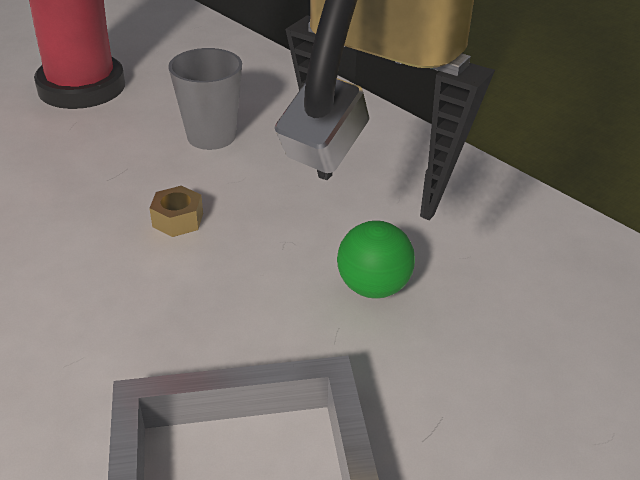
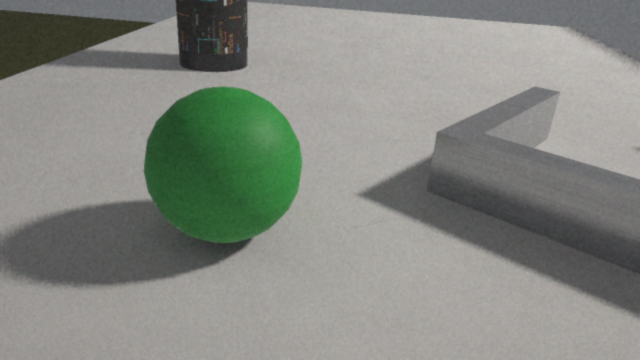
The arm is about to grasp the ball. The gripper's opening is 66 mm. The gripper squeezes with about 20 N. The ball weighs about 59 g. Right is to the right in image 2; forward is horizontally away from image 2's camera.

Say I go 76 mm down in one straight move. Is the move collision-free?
Yes
